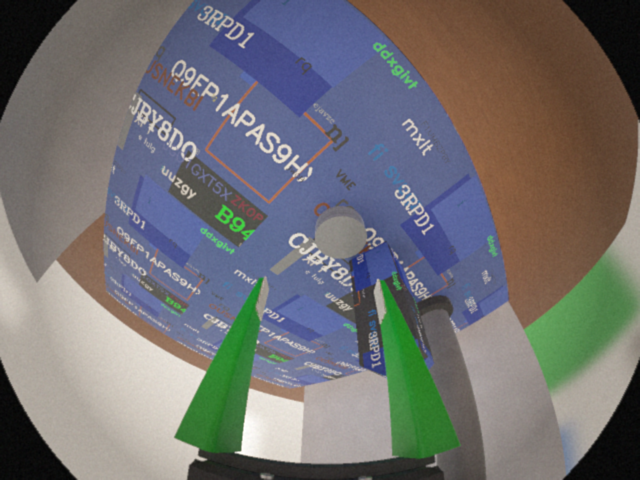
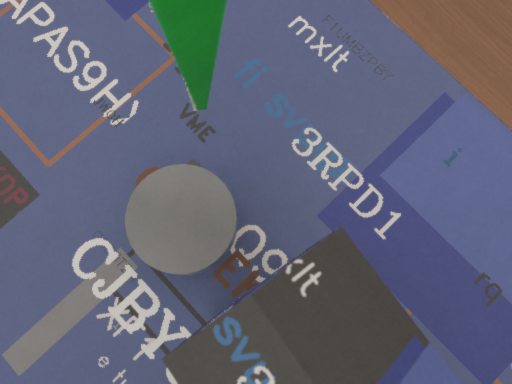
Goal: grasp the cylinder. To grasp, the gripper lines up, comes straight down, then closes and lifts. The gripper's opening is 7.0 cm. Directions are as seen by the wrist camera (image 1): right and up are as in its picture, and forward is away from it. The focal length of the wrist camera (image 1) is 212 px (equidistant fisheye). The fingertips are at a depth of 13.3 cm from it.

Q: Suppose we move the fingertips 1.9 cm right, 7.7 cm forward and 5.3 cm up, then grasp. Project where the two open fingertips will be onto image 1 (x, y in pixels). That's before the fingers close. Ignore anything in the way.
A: [304, 214] and [374, 216]

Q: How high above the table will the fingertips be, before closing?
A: 1.7 cm

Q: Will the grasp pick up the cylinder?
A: No.

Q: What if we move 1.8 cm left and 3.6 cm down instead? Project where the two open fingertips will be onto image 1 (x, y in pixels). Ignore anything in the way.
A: [246, 331] and [347, 336]

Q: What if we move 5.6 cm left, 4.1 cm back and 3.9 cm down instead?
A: [169, 351] and [280, 374]

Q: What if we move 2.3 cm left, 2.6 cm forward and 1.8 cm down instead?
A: [249, 297] and [337, 302]

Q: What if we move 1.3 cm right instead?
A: [286, 283] and [393, 284]

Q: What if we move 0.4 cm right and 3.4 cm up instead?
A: [273, 229] and [382, 232]

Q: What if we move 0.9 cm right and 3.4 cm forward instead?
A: [289, 274] and [376, 276]

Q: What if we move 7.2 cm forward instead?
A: [285, 268] and [356, 270]

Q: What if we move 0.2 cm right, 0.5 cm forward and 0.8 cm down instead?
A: [272, 293] and [375, 295]
